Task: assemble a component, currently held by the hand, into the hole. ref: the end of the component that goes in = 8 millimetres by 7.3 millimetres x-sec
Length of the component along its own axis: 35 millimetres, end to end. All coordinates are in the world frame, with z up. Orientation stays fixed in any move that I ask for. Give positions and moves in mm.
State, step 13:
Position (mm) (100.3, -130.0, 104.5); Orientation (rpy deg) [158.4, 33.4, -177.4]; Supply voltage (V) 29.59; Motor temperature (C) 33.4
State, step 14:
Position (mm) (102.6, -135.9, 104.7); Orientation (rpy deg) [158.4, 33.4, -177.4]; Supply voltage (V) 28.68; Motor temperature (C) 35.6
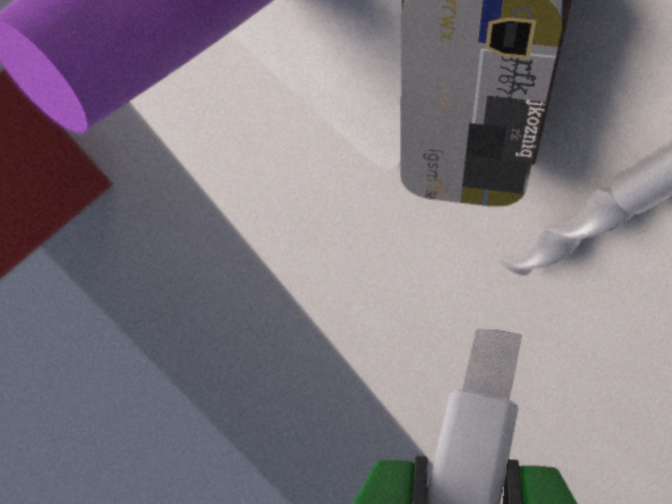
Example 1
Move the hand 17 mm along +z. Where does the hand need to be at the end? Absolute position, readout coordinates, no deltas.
(102.6, -135.9, 121.7)
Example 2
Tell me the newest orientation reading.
[158.4, 33.4, -177.4]
